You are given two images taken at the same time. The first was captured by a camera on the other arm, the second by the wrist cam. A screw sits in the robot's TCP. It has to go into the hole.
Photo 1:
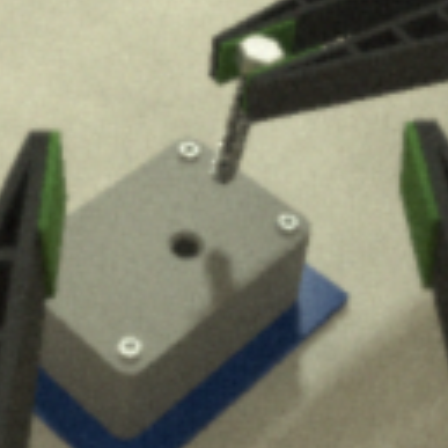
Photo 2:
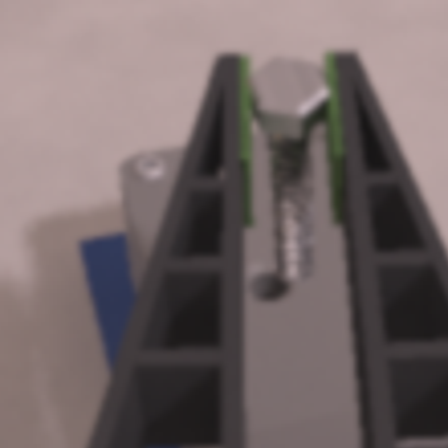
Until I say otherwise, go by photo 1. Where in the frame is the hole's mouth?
[186, 245]

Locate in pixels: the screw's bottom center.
[222, 177]

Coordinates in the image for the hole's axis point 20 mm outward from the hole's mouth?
[191, 188]

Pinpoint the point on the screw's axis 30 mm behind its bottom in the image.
[251, 81]

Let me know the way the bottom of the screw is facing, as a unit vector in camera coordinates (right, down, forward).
[-0.19, 0.77, 0.60]

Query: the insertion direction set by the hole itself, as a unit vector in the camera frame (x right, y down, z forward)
[-0.05, 0.75, 0.66]

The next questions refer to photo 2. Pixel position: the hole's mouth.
[268, 281]

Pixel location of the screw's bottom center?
[294, 268]

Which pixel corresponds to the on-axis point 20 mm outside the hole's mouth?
[266, 189]

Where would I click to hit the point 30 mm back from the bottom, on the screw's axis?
[289, 133]

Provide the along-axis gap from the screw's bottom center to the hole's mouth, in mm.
15 mm

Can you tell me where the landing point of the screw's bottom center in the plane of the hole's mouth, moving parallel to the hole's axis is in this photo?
[294, 333]

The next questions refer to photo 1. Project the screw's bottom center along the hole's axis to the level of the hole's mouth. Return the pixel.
[217, 217]

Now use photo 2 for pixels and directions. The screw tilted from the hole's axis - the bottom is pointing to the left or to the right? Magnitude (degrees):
Right, 1°

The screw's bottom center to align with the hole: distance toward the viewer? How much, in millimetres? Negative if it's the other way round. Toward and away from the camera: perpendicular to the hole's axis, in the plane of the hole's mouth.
-11

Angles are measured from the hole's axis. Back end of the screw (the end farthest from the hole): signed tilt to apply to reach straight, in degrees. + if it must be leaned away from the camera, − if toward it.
9°

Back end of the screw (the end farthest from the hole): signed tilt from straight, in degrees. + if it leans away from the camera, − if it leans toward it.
-9°

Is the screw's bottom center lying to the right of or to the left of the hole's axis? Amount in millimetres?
Right, 4 mm

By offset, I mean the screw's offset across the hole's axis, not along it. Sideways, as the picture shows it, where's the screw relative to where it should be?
Too far right
